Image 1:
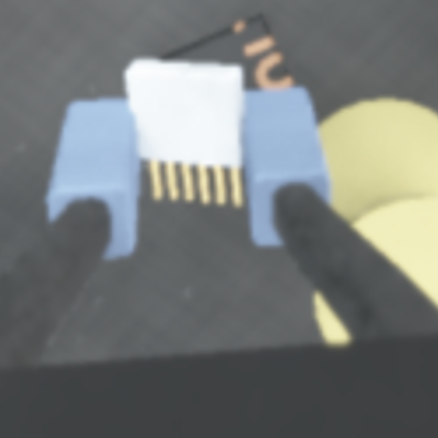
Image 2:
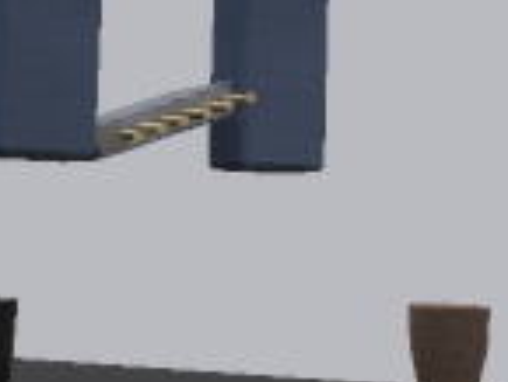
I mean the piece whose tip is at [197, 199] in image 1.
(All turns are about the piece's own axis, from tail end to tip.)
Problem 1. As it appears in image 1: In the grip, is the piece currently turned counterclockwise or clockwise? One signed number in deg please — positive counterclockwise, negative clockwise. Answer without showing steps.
-21
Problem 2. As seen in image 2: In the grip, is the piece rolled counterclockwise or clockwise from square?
Counterclockwise
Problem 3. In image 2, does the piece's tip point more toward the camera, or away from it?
Toward
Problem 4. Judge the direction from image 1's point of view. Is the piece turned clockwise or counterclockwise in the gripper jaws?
Clockwise
